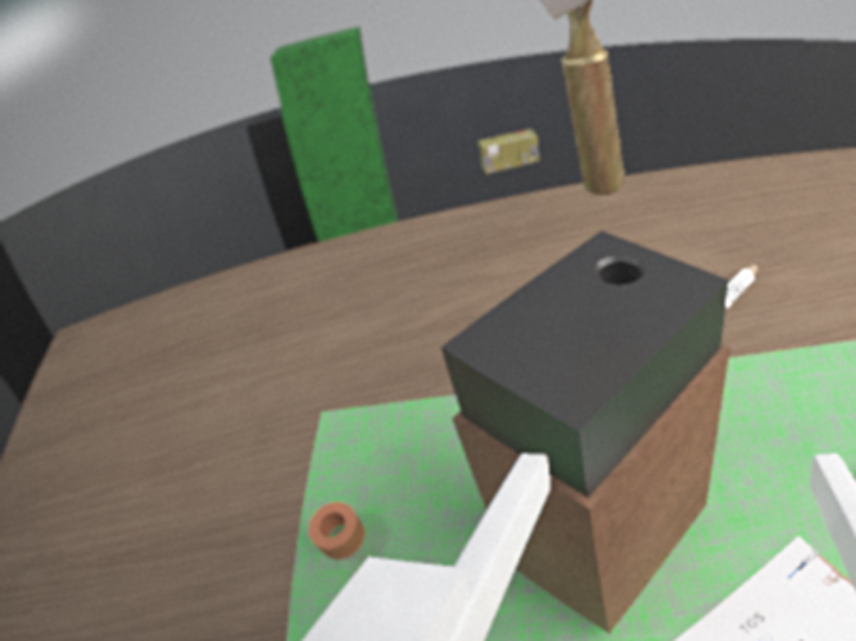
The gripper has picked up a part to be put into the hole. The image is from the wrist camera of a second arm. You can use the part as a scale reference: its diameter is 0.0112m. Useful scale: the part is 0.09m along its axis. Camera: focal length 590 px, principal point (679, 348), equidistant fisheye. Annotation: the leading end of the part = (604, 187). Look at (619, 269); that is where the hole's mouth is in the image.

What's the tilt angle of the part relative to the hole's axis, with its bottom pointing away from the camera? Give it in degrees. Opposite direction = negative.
+5
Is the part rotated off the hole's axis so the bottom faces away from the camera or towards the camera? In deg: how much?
5 degrees away
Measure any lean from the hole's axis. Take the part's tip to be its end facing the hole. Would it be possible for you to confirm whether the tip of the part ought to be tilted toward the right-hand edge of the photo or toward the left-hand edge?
It ought to be tilted toward the left-hand edge.
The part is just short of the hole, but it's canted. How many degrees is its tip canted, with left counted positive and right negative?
-7°
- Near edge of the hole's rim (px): (620, 282)
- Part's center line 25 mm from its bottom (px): (592, 107)
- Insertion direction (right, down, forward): [-0.05, 0.74, 0.68]
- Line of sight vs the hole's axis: 55 degrees
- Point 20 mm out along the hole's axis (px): (618, 212)
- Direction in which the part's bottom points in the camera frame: [0.06, 0.67, 0.74]
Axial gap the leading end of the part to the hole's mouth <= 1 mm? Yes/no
No
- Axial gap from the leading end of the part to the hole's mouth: 27.7 mm
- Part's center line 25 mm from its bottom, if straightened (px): (603, 103)
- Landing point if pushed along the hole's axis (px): (607, 267)
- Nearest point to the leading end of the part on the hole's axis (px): (618, 189)
